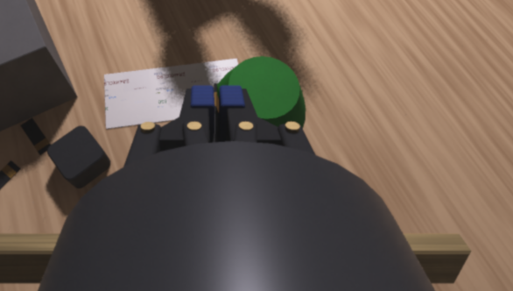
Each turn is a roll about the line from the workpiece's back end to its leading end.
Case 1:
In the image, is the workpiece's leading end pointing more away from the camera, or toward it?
Away
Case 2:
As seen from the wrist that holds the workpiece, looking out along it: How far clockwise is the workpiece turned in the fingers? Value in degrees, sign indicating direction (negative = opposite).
-9.6
